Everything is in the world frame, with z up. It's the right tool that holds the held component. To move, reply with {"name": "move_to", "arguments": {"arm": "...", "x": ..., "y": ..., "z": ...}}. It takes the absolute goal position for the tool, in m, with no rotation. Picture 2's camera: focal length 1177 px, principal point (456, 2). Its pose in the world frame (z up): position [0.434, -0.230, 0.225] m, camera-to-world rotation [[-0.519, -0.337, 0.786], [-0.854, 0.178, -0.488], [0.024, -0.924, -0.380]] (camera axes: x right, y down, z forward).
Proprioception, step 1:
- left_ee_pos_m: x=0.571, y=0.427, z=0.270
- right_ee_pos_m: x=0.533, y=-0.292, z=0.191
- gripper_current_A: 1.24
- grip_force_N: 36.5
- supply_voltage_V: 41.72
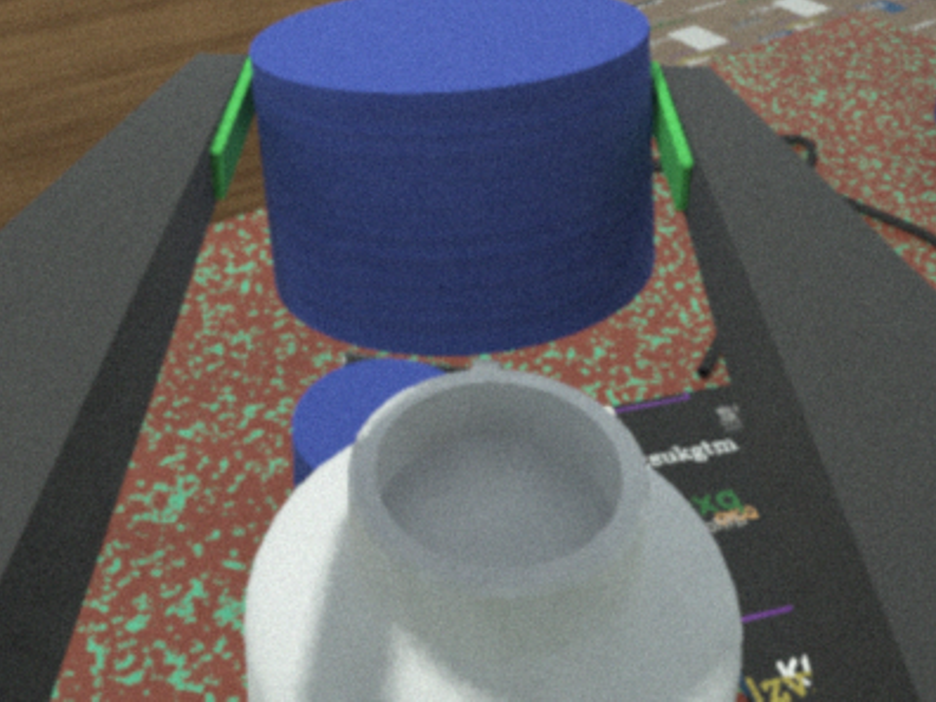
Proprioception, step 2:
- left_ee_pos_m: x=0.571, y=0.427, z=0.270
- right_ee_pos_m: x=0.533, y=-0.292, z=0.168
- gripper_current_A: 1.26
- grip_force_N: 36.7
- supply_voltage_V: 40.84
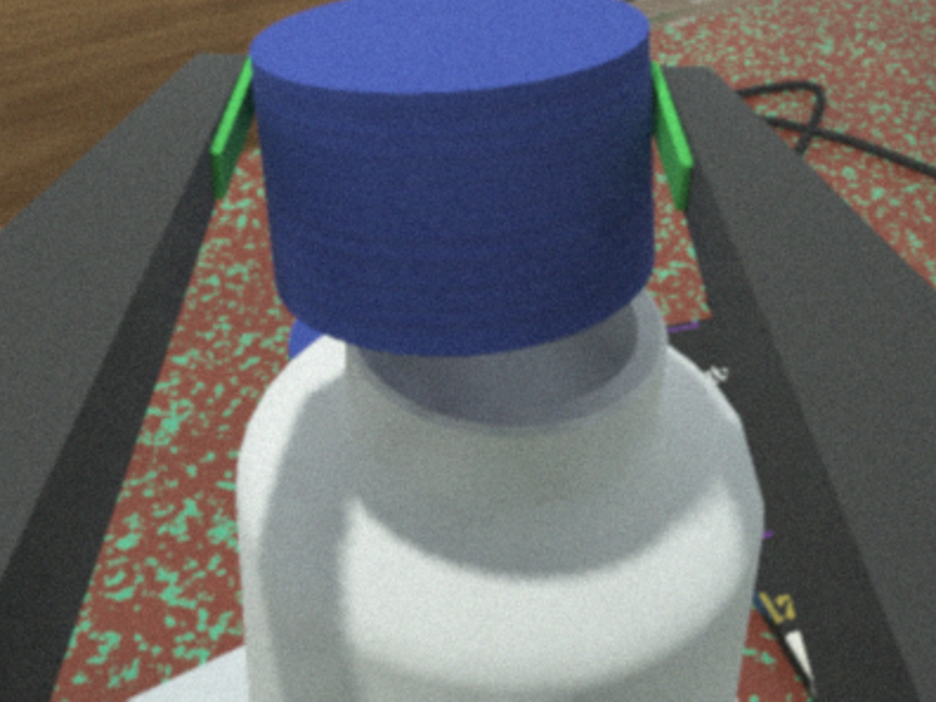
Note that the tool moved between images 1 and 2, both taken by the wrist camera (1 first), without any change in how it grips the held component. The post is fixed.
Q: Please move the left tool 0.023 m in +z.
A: {"name": "move_to", "arguments": {"arm": "left", "x": 0.571, "y": 0.427, "z": 0.293}}

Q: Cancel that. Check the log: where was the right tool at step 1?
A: x=0.533, y=-0.292, z=0.191

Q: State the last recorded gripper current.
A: 1.26 A
